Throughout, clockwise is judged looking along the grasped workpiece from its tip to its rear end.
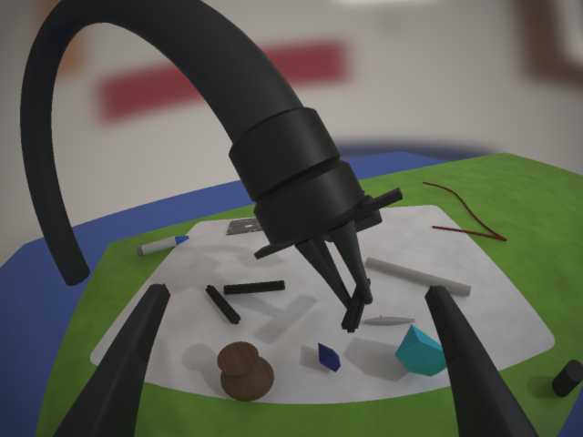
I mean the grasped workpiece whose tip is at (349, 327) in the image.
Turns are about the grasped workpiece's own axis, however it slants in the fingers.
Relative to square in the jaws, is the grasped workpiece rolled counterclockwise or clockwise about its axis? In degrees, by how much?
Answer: clockwise, 10°
